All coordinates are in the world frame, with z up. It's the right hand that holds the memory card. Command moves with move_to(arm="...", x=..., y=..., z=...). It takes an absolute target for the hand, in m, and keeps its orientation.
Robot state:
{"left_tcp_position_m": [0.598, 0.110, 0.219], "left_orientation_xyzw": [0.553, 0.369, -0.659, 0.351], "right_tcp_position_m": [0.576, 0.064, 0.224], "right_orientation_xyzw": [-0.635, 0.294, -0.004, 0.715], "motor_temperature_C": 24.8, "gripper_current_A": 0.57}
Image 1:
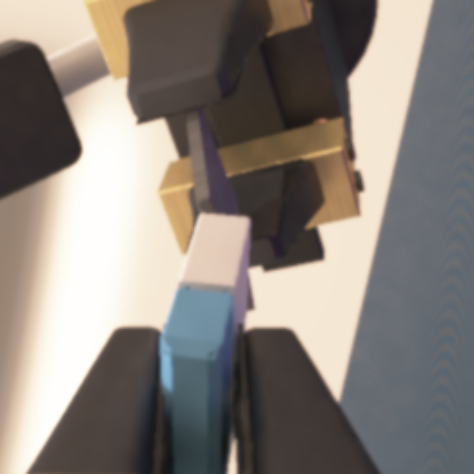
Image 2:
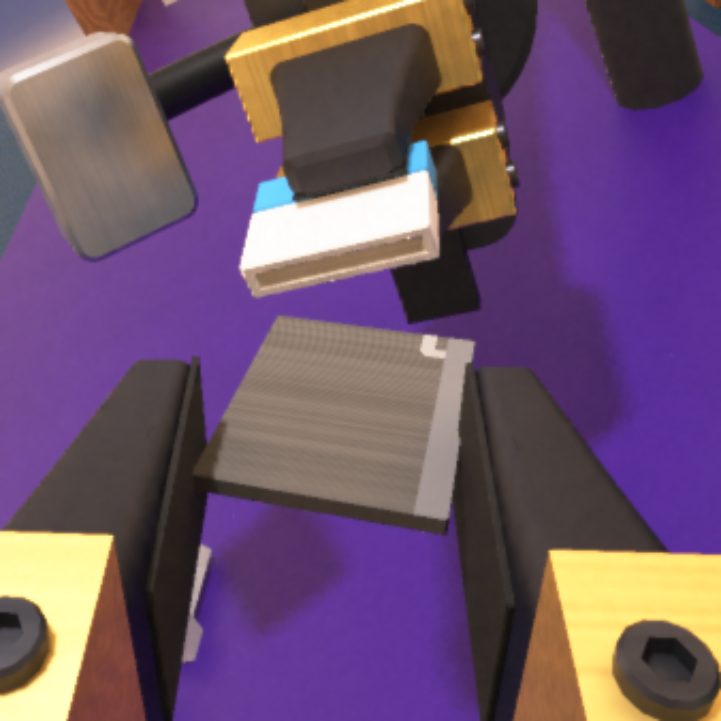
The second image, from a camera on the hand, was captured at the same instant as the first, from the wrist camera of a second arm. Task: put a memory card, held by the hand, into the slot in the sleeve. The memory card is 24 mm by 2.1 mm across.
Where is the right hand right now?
[0.576, 0.064, 0.224]
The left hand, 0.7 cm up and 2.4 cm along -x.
move_to(arm="left", x=0.574, y=0.110, z=0.226)
